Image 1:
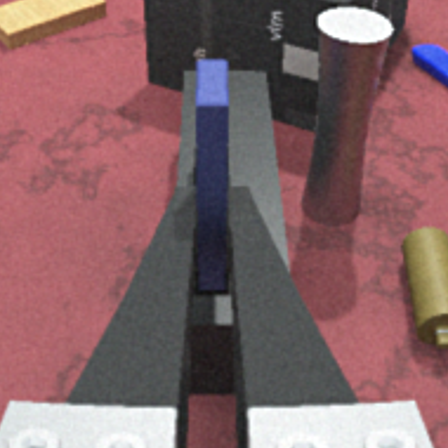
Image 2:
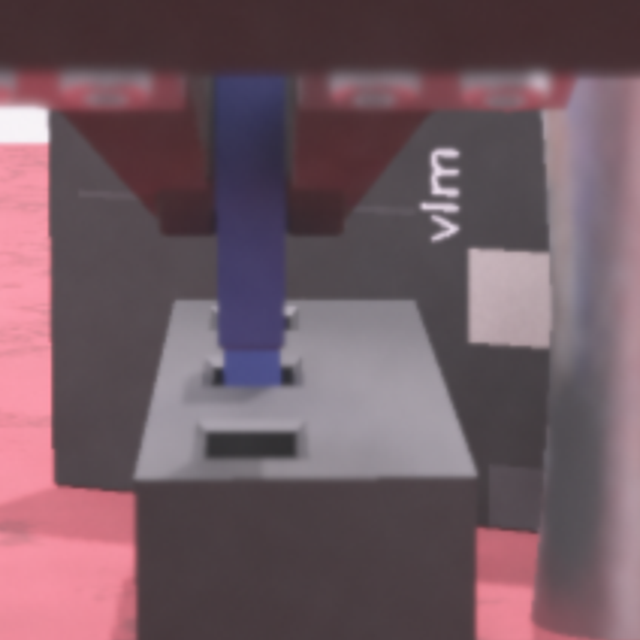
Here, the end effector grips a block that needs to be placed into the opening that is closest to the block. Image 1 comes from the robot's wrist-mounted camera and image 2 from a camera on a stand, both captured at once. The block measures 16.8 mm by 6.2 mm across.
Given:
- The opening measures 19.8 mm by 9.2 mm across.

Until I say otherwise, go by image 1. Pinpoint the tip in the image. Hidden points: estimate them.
(212,265)

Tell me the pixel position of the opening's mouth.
(211,265)

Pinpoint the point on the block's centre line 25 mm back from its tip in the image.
(212,189)

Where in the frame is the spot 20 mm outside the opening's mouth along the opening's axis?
(211,211)

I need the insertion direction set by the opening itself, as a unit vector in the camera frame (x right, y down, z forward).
[0.00, 0.80, 0.60]

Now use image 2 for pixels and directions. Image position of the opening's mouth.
(250,439)

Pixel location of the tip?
(252,337)

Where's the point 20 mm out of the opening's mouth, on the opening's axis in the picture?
(249,237)

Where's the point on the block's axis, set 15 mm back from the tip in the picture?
(251,179)

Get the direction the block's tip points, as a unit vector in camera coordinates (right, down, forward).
[-0.01, 0.99, 0.13]

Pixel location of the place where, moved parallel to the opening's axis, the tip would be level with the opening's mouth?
(252,459)

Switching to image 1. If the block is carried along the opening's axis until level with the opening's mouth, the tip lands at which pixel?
(212,295)

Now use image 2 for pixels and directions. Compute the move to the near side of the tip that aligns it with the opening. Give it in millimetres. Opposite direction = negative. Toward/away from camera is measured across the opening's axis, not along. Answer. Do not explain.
-10.7

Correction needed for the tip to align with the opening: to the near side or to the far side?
Far side

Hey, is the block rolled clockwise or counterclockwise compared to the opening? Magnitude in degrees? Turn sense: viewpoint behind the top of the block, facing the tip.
0 degrees

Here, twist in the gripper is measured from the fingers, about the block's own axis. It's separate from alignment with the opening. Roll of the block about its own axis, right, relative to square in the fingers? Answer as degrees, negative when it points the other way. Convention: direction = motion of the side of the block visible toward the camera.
0

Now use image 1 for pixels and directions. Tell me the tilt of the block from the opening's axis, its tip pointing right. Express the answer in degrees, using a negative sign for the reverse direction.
0
